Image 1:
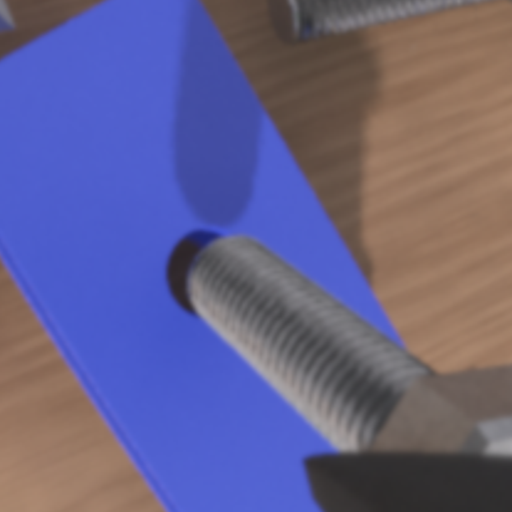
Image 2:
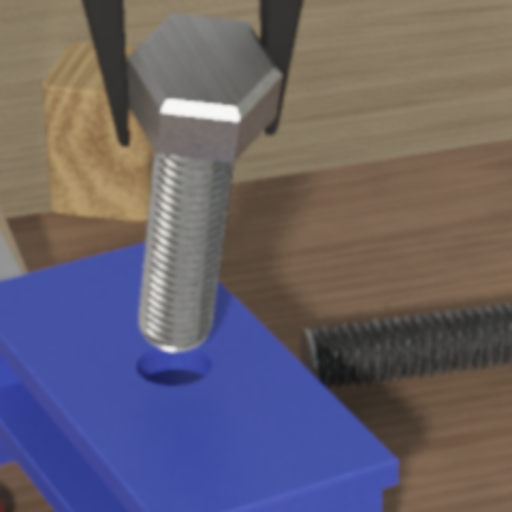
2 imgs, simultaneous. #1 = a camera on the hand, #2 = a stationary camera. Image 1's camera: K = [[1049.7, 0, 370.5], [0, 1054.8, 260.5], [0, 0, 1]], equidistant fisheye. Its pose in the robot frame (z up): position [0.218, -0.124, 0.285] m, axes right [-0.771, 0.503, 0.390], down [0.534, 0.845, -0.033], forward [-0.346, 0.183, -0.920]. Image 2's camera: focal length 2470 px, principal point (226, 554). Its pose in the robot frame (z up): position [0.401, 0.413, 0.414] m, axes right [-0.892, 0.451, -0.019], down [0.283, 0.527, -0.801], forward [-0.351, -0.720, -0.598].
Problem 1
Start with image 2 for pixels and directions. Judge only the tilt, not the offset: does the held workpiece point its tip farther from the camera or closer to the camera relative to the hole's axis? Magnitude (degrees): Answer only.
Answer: 21.3° farther
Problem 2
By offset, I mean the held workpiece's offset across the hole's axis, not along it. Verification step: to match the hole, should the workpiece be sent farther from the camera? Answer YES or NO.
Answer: YES
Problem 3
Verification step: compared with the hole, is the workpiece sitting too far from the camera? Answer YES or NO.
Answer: NO
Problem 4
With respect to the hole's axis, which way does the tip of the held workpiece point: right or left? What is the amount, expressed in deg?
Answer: 5.4° left
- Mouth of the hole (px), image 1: (210, 273)
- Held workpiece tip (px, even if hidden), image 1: (230, 277)
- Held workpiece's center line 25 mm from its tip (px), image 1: (280, 321)
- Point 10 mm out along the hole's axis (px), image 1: (222, 272)
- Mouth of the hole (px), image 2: (174, 365)
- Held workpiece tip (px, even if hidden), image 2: (174, 324)
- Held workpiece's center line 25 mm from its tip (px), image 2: (181, 264)
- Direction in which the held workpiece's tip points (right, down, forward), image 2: [-0.09, 0.53, 0.84]
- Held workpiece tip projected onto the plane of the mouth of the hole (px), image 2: (176, 367)
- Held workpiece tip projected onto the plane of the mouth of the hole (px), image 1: (213, 279)
